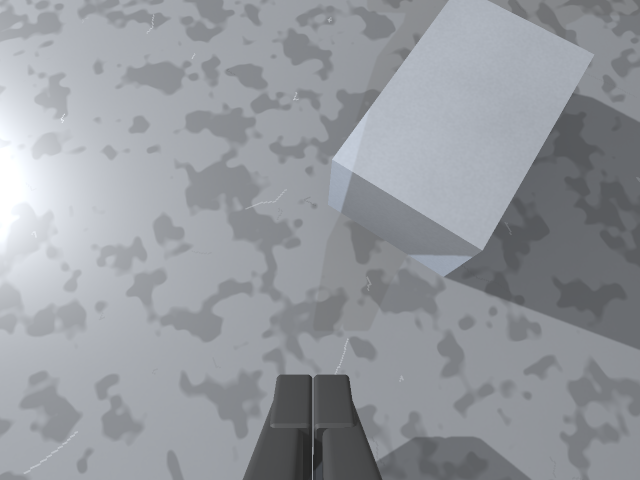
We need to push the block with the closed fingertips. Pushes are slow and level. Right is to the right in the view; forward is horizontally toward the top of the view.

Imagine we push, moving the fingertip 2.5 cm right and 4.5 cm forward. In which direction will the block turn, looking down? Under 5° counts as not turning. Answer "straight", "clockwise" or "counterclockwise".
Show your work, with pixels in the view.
The push goes from (312, 403) to (418, 201).
In the view, it goes mostly up.
The center of mass is at (451, 135). Projected to the push's height, it's at (453, 130).
The push's line passes through the center of mass.
Pushing up, through the center of mass, slides it with almost no turn.
Answer: straight

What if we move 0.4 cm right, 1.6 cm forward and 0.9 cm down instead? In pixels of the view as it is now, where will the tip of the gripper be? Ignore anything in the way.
(329, 327)

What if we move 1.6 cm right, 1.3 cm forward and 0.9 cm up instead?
(393, 333)

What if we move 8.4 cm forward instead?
(314, 61)
